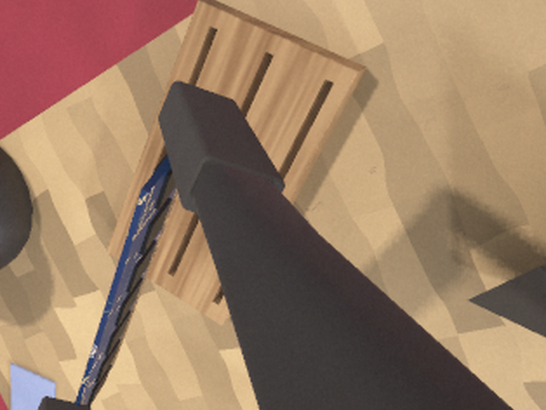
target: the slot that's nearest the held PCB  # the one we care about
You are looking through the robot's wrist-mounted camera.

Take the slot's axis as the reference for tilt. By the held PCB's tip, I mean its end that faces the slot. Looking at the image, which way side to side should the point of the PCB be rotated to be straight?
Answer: Right
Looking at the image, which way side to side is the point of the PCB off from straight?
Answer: Left
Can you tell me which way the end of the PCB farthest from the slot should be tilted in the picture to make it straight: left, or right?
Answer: Left
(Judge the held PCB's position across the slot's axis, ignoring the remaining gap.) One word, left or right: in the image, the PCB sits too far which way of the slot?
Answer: left
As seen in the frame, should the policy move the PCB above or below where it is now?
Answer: Below
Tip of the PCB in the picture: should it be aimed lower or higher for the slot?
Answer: lower
